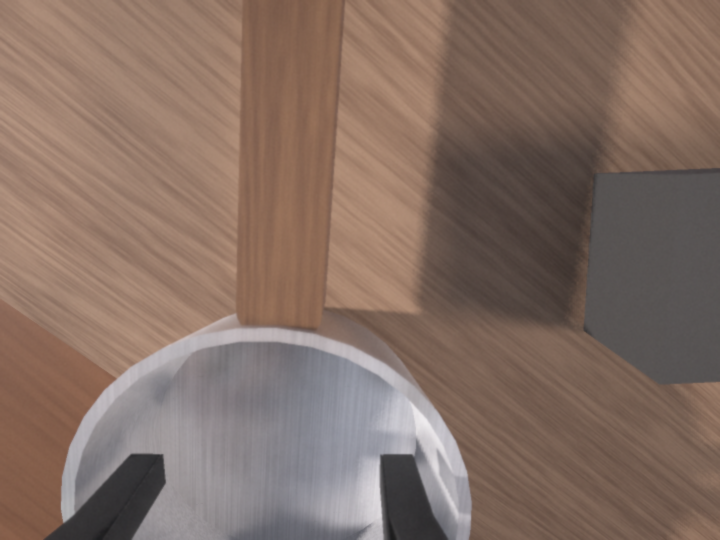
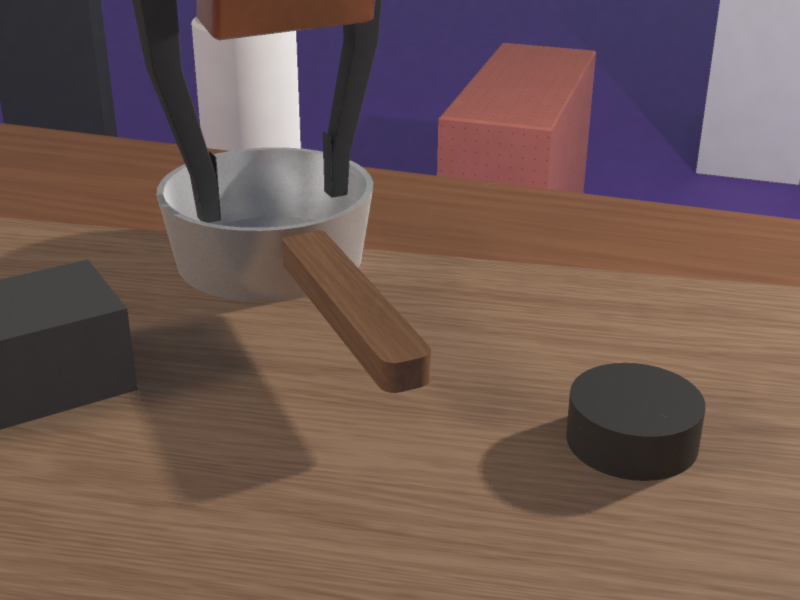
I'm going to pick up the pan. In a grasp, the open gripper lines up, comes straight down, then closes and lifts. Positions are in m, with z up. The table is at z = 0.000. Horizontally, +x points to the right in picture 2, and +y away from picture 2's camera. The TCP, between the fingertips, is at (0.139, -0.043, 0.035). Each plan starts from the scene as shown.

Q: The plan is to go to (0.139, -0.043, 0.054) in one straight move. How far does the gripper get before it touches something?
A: All the way

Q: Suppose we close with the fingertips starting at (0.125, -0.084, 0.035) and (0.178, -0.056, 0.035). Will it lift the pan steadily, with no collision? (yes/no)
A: no

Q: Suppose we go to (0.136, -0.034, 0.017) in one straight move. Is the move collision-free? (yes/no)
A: yes

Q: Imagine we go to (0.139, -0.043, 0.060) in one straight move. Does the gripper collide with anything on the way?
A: No.
